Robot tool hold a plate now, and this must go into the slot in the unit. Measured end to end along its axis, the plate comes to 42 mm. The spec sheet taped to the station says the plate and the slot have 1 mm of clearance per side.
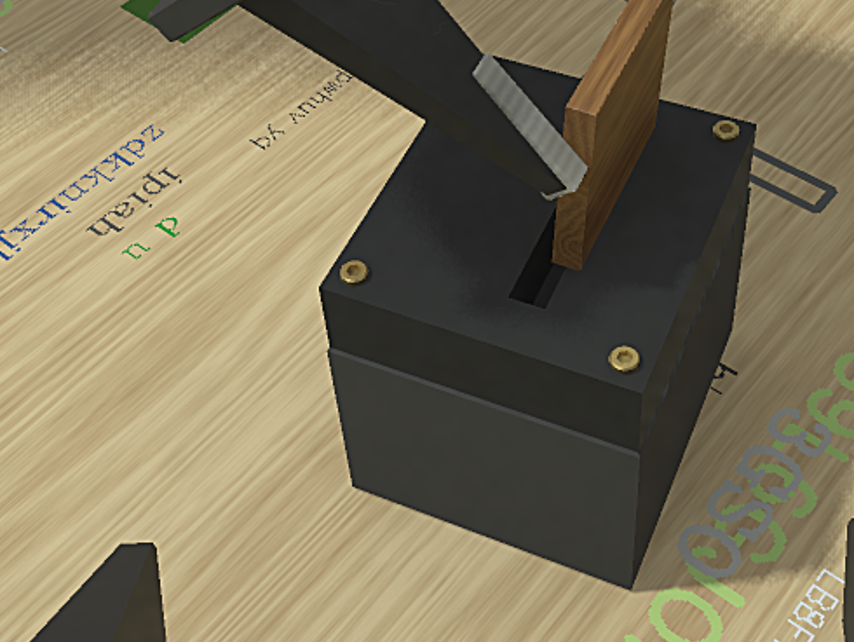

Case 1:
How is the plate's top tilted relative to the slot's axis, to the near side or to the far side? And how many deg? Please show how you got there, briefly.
If it were straight, the plate would be seen about 43° from end-on
It's seen about 46° from end-on
Its top leans 46 - 43 = 3° to the far side, so its bottom points to the near side
=> far side, 3°
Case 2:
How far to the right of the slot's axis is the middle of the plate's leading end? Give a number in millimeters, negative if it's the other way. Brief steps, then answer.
Bottom at (605, 192), slot at (570, 217)
Gap along the axis ≈ 1.8 mm
Pushed straight in, it lands at (605, 197)
Its miss has a component of 34.4 px right
Scale that way ≈ 4.73 px/mm
Offset = 34.4 / 4.73 = 7.3 mm
=> 7.3
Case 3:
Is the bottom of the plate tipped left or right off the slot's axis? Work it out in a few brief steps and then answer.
Bottom at (605, 192)
30 mm back along its center line: (618, 84)
If it were straight, that would be at (608, 88)
The difference has a component of 9.8 px right
At about 5.07 px/mm, that's 9.8 / 5.07 = 1.9 mm
Its top leans asin(1.9 / 30) = 4° that way, so its bottom points left
=> left
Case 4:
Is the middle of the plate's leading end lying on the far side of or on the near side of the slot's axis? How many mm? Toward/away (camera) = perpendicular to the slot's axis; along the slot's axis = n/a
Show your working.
Bottom at (605, 192), slot at (570, 217)
Gap along the axis ≈ 1.8 mm
Pushed straight in, it lands at (605, 197)
Its miss has a component of 20.4 px to the far side
Scale that way ≈ 3.5 px/mm
Offset = 20.4 / 3.5 = 5.8 mm
=> far side, 5.8 mm
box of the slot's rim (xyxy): [508, 135, 628, 309]
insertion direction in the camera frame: [0.05, 0.71, 0.70]
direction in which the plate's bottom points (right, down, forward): [-0.02, 0.74, 0.67]
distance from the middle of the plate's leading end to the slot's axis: 9.3 mm
